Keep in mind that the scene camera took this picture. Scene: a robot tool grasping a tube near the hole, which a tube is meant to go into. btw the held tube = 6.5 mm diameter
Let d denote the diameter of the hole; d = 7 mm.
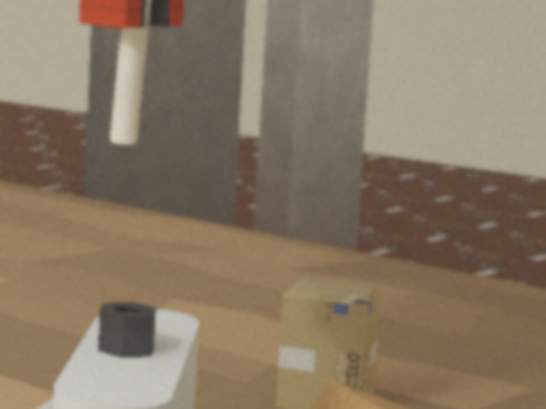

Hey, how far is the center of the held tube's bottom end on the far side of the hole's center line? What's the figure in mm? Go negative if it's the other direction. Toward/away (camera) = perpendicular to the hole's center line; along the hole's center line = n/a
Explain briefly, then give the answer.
Tip at (123, 141), hole at (128, 308)
Gap along the axis ≈ 42.5 mm
Pushed straight in, it lands at (116, 300)
Its miss has a component of 7.3 px to the far side
Scale that way ≈ 0.97 px/mm
Offset = 7.3 / 0.97 = 7.5 mm
So: 7.5

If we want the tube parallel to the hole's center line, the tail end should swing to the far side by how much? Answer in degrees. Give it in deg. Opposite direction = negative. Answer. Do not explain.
3

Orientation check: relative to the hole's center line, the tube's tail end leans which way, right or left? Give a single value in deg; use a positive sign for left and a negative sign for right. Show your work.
Tip at (123, 141)
20 mm back along its center line: (131, 64)
If it were straight, that would be at (126, 64)
The difference has a component of 4.3 px right
At about 4.02 px/mm, that's 4.3 / 4.02 = 1.1 mm
Its tail end leans asin(1.1 / 20) = 3° that way, so its tip points left
So: -3
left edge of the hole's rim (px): (114, 307)
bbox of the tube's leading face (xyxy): [110, 138, 136, 143]
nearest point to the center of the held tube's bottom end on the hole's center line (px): (135, 146)
